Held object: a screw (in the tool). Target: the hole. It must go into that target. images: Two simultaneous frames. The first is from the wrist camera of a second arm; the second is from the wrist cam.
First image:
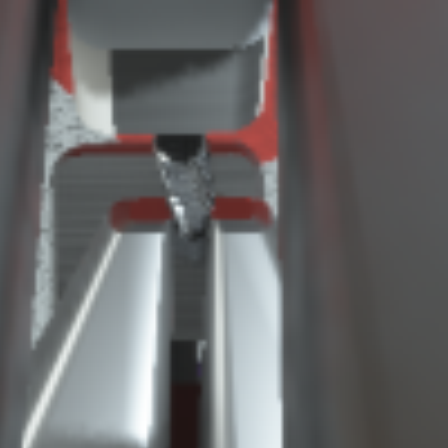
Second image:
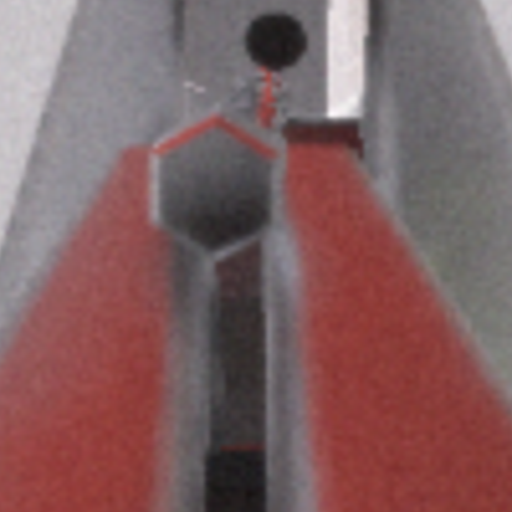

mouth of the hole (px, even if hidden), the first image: [167, 66]
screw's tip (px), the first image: [179, 138]
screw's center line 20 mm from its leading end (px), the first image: [190, 196]
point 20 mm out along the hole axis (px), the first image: [166, 194]
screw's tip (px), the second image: [261, 99]
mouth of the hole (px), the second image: [275, 41]
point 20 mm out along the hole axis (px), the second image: [275, 154]
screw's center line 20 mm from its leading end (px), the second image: [237, 146]
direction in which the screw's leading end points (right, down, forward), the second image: [0.03, -0.34, 0.94]
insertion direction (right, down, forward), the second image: [-0.03, -0.60, 0.80]
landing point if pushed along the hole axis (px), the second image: [262, 47]
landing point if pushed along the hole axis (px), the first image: [180, 71]
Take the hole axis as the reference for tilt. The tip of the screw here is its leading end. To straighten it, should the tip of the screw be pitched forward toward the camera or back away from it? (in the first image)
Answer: The tip should be pitched back away from the camera.
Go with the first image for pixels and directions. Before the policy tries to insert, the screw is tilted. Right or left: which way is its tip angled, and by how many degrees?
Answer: Left, 3 degrees
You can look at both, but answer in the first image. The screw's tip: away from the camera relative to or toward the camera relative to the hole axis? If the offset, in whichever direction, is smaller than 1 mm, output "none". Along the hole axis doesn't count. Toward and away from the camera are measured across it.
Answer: none
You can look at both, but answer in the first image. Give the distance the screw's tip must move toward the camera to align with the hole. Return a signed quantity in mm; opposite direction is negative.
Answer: -1
